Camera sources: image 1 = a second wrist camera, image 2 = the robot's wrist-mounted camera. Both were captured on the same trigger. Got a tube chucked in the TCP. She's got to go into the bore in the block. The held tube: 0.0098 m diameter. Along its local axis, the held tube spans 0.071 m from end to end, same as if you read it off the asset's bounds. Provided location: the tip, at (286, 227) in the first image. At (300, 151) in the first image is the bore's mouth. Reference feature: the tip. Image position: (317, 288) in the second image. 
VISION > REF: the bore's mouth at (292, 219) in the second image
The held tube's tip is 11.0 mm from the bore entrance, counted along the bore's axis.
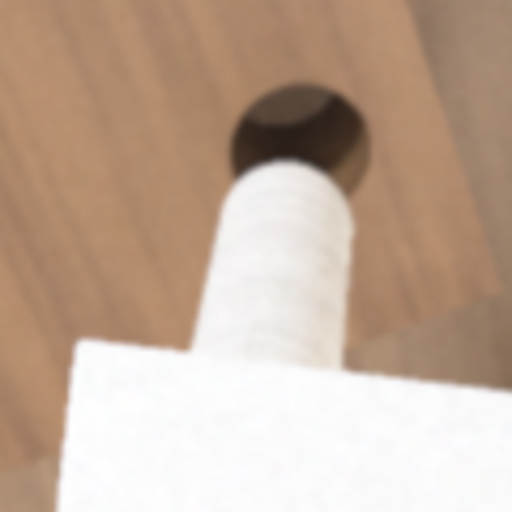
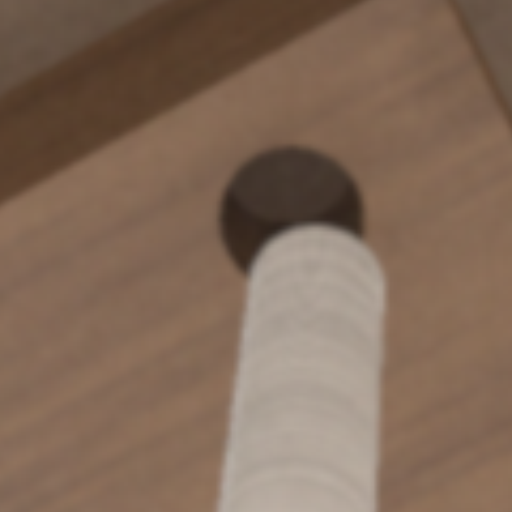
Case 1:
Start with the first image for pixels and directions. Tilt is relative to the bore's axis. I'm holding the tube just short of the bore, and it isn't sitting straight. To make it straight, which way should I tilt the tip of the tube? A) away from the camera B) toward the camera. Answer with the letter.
B
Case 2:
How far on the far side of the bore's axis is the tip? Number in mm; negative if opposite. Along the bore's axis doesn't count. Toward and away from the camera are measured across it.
1
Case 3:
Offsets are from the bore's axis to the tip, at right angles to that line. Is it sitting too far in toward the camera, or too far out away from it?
Too far out away from it
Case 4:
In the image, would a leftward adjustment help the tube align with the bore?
No
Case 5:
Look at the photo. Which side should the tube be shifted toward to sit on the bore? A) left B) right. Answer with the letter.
B
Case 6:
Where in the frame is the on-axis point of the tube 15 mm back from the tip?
(275, 299)
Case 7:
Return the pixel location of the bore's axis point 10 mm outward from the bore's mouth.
(314, 204)
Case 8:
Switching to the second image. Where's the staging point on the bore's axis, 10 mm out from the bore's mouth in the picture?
(295, 258)
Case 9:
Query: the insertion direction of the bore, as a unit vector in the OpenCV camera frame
[-0.06, -0.51, 0.86]
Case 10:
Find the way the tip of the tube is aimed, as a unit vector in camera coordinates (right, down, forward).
[0.02, -0.64, 0.77]
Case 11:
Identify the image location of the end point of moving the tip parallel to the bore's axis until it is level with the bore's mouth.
(312, 245)
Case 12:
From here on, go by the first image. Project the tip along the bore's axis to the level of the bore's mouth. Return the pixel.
(273, 167)
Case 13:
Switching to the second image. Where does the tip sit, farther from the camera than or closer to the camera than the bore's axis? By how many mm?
2 mm farther
